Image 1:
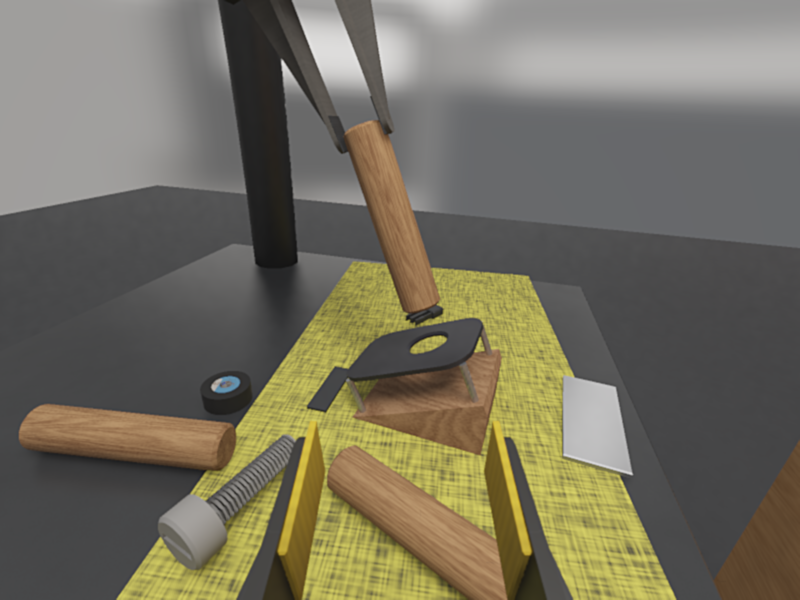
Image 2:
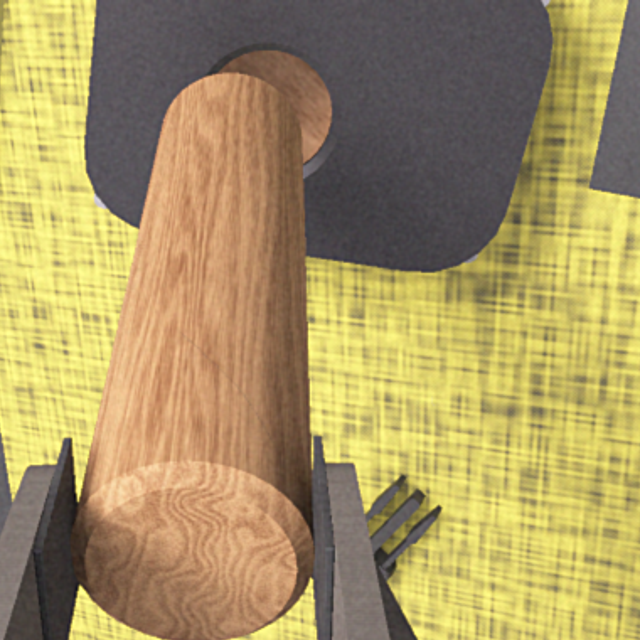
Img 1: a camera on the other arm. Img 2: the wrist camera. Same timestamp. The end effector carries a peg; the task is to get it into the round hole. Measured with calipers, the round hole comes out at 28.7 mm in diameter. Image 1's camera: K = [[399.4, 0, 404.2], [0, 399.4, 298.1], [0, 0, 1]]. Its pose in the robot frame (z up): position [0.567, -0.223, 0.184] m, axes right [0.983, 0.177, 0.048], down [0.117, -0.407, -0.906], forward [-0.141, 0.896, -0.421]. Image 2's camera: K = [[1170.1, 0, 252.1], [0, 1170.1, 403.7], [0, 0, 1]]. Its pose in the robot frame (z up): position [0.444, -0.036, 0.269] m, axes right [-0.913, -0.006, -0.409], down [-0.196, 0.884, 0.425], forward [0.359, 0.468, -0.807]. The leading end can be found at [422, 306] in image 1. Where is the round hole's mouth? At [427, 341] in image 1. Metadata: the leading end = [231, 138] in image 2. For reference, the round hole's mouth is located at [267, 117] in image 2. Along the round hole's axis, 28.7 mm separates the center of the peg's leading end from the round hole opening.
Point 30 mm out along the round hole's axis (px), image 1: [413, 305]
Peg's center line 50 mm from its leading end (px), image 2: [220, 259]
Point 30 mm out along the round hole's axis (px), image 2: [267, 166]
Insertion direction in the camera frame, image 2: [0.01, -0.53, 0.85]
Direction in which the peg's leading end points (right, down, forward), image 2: [0.02, -0.58, 0.82]
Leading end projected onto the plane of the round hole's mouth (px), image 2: [235, 94]
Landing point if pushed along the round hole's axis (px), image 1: [435, 342]
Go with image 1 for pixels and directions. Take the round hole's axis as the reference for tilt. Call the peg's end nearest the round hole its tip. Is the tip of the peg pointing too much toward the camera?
Yes
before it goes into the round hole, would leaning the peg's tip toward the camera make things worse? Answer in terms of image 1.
yes
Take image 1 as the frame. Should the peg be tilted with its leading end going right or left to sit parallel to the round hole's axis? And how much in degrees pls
Right, 2°
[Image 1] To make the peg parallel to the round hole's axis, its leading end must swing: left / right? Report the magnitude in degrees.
Right, 2°
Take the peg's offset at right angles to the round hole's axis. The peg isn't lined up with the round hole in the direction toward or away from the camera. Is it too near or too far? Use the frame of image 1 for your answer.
Too near
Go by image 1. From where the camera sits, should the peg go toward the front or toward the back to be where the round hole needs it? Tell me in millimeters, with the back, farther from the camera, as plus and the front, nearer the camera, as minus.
+7.0 mm
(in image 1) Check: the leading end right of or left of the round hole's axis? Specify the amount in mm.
Right, 5.3 mm
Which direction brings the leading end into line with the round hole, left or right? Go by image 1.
Left
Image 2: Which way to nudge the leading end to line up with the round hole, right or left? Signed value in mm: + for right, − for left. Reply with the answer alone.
7.2
